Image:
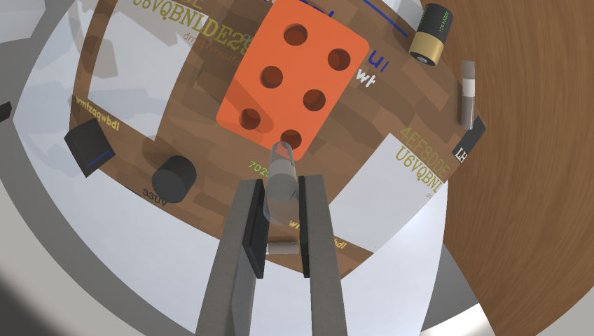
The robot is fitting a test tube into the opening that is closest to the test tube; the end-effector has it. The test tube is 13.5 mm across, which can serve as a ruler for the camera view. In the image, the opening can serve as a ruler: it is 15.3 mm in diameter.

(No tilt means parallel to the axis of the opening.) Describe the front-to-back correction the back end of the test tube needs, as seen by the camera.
Leaning away from the camera

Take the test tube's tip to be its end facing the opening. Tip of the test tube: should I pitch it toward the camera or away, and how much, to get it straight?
Toward, 6°

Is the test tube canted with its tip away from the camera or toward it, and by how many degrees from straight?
Tip away from the camera, 6°

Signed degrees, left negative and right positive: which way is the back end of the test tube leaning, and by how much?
+2°

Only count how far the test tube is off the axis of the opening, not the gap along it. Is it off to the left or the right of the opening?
left

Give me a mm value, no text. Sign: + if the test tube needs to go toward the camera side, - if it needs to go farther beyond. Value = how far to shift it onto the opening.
2.0

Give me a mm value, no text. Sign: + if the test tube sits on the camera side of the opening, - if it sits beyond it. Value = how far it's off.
-2.0
